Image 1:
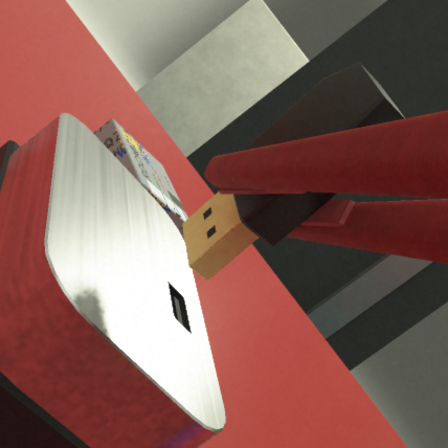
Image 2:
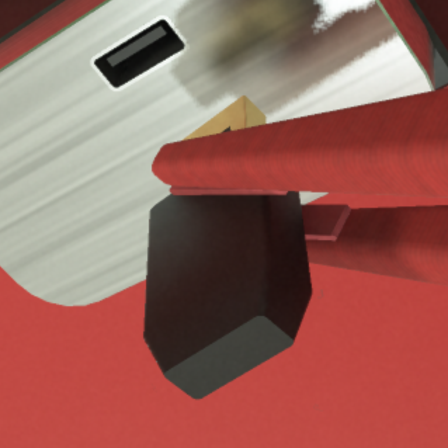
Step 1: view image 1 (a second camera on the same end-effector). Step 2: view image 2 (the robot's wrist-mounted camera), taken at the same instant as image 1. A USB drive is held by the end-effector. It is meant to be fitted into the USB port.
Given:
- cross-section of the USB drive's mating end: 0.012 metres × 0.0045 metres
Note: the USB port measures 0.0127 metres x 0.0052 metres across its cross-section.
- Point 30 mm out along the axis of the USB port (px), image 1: (312, 206)
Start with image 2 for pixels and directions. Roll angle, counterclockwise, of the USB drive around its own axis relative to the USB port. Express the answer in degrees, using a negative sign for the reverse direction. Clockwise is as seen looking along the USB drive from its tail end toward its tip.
5
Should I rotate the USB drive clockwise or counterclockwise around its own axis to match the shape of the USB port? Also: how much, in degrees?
Clockwise, 5°
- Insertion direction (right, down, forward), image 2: [0.17, -0.59, 0.79]
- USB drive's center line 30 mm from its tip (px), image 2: (225, 293)
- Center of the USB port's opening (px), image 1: (179, 306)
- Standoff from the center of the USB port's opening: 1.08 cm
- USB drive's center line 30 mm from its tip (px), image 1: (333, 130)
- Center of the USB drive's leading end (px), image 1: (194, 252)
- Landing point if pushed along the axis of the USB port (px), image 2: (230, 88)
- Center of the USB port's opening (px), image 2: (138, 54)
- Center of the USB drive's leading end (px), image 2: (219, 130)
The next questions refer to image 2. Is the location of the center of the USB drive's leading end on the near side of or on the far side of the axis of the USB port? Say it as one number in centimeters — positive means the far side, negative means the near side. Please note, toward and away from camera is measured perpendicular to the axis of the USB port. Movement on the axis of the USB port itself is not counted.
0.03
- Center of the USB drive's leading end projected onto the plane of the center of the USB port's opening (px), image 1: (142, 290)
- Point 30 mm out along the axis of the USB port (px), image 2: (85, 181)
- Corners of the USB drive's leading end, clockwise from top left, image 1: (181, 223), (199, 238), (207, 281), (187, 267)
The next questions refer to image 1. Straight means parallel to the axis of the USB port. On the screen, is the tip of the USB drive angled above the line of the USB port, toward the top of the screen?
No
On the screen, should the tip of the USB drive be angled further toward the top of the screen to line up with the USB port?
Yes
